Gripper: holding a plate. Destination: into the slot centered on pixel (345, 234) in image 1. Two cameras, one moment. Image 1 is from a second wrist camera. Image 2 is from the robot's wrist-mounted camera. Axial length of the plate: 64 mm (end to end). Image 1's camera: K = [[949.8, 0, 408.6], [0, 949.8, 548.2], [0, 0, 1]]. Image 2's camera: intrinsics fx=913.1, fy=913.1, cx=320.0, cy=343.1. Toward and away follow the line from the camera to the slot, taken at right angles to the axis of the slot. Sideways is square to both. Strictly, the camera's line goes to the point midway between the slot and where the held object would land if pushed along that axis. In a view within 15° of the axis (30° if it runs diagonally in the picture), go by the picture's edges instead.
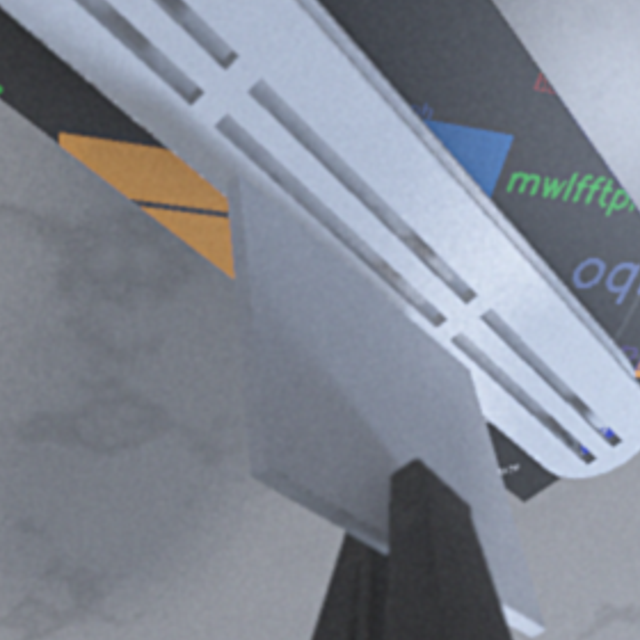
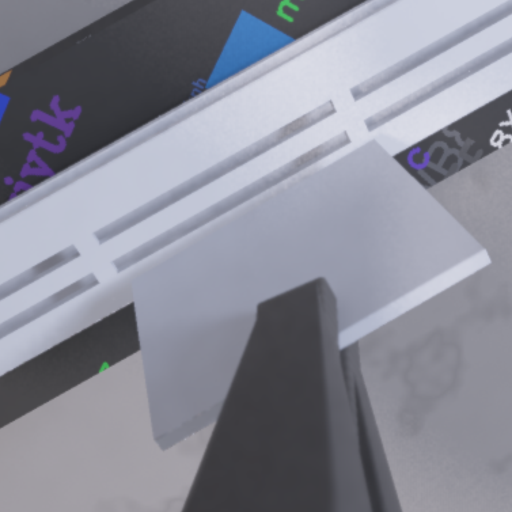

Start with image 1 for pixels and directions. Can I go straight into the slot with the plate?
Not yet. Tilt the plate's tail end 4° right, pivoting on its leading end. Move the plate 4 mm toward the camera. Then guide it straight in.
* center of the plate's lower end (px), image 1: [362, 287]
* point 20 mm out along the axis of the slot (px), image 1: [367, 299]
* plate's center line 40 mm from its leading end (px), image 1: [395, 444]
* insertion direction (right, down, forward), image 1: [-0.23, -0.77, 0.60]
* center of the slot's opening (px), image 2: [231, 202]
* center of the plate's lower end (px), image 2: [254, 215]
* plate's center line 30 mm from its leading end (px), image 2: [281, 268]
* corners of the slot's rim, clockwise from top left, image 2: [110, 262], [345, 130], [351, 142], [117, 273]
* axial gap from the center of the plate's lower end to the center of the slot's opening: 12 mm
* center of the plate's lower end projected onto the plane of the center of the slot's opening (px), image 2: [246, 201]
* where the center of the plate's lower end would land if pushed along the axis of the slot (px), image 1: [349, 250]
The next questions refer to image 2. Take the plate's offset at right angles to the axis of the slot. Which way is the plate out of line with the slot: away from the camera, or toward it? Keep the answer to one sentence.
It is out of line away from the camera.
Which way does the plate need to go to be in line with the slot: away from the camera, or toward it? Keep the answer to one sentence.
It needs to go toward the camera.
